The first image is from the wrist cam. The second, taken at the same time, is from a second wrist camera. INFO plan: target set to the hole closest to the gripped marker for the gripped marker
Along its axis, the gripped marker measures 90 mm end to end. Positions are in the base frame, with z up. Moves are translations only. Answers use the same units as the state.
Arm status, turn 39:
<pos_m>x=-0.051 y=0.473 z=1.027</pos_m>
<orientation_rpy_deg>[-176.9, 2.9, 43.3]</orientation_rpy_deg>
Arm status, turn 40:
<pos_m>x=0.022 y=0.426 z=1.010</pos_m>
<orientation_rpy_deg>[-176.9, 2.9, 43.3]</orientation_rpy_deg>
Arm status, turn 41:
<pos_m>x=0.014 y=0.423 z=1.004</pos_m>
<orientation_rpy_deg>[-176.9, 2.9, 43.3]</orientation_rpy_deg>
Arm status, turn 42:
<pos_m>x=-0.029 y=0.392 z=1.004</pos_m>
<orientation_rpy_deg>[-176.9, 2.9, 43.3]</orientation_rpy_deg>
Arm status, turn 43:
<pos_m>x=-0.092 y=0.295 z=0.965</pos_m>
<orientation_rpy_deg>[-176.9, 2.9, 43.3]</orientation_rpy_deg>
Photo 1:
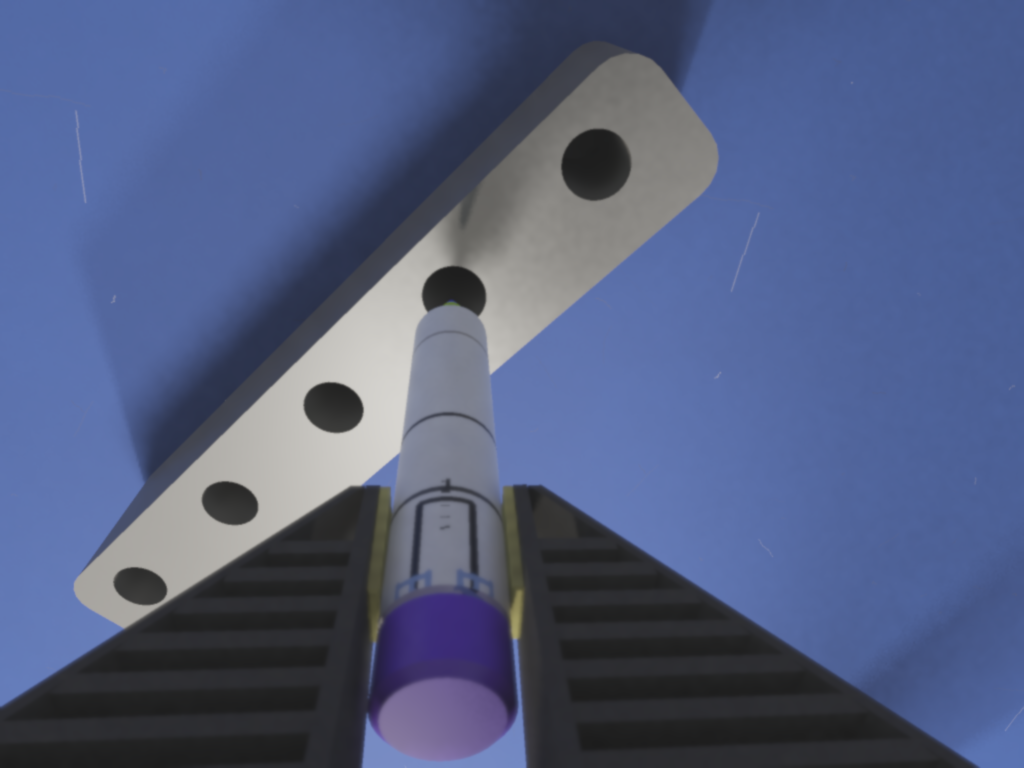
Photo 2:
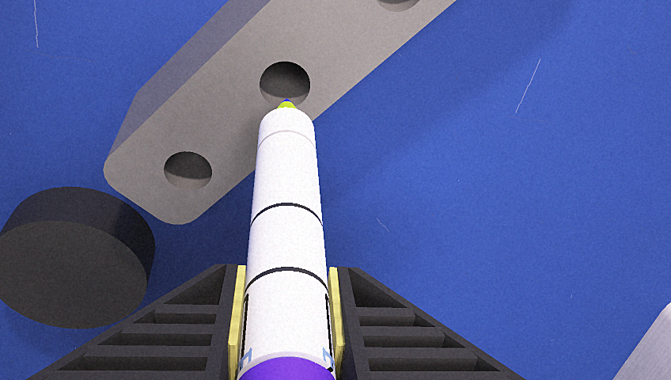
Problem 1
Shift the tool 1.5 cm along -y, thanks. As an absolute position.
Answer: x=-0.092 y=0.280 z=0.965
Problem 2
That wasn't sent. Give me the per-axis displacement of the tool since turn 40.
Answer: x=-0.114 y=-0.131 z=-0.045
